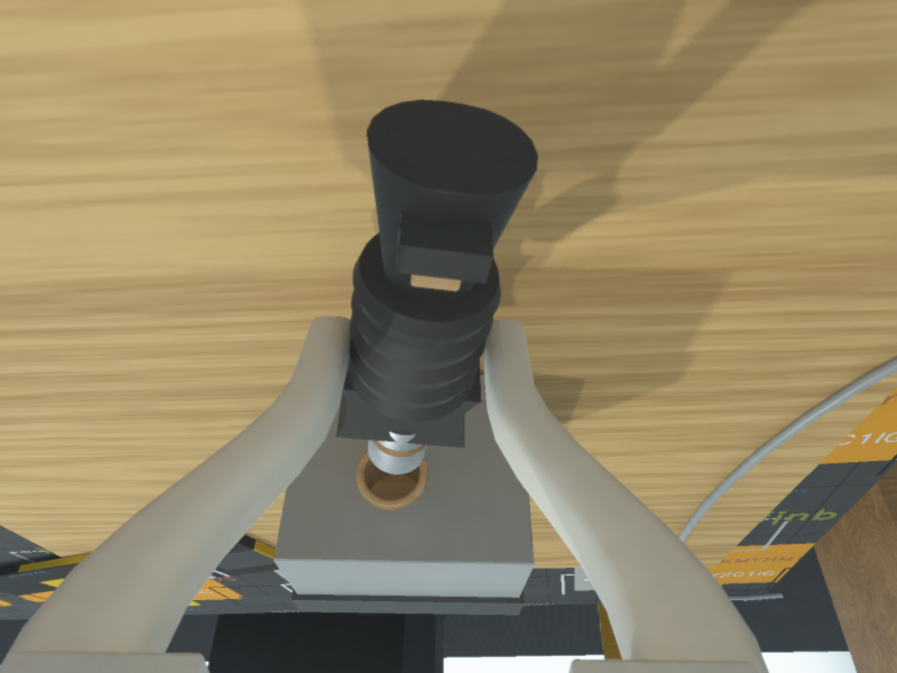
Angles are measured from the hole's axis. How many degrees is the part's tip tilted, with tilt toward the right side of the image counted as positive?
-8°
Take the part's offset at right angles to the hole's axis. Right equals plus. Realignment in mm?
-1.4 mm
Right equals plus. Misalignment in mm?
1.4 mm
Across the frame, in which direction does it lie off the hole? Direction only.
right
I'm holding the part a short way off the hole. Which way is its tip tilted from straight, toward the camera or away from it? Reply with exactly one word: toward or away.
toward
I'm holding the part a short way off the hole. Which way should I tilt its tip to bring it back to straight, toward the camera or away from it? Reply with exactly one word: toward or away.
away
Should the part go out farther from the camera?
Yes
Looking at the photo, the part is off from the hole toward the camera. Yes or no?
Yes
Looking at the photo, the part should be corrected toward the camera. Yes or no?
No
